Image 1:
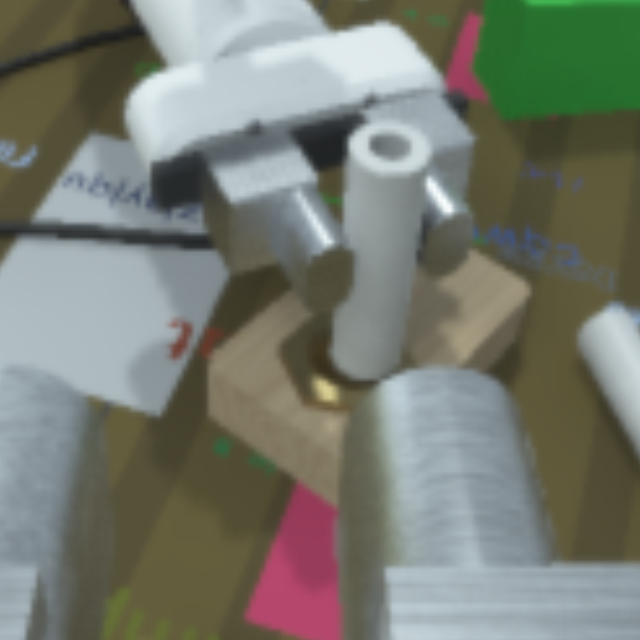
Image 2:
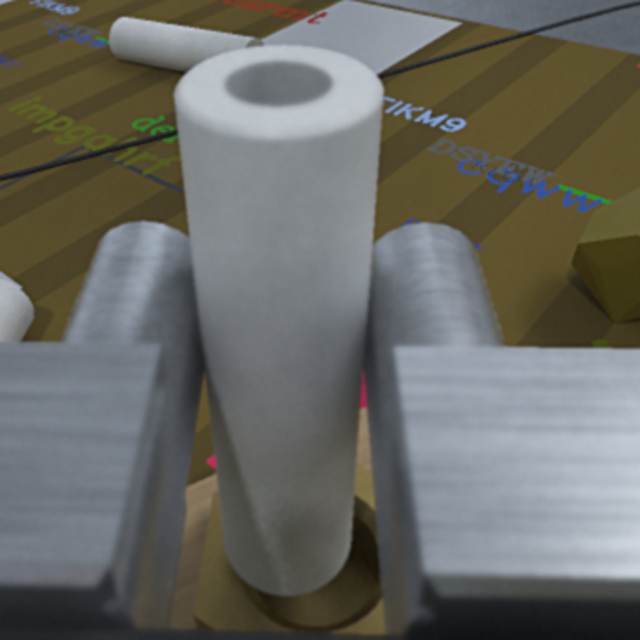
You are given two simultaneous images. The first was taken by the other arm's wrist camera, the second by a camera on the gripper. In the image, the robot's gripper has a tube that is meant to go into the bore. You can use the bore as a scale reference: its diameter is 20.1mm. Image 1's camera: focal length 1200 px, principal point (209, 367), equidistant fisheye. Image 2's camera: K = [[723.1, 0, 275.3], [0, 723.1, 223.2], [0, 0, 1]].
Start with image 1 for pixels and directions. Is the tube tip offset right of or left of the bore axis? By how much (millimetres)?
Right, 4.6 mm

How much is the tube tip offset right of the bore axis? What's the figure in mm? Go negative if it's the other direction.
4.6

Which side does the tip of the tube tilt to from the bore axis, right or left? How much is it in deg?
Right, 3 degrees

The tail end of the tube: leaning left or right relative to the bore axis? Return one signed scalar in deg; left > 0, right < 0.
3

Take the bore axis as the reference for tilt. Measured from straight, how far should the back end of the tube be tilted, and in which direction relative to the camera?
2°, away from the camera

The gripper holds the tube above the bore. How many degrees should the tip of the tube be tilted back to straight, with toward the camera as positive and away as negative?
+2°
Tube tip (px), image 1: (366, 352)
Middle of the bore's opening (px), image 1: (348, 356)
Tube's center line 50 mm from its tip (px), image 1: (381, 222)
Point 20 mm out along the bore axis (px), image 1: (357, 307)
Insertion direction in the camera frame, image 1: [-0.03, 0.65, 0.76]
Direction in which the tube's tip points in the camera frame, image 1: [0.02, 0.64, 0.77]
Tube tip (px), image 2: (287, 532)
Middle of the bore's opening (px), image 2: (314, 552)
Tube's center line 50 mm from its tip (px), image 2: (282, 284)
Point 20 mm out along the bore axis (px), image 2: (308, 472)
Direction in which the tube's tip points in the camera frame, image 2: [0.02, 0.81, 0.58]
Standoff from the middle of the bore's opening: 2.3 mm
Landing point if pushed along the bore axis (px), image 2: (288, 540)
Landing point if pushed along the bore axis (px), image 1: (365, 357)
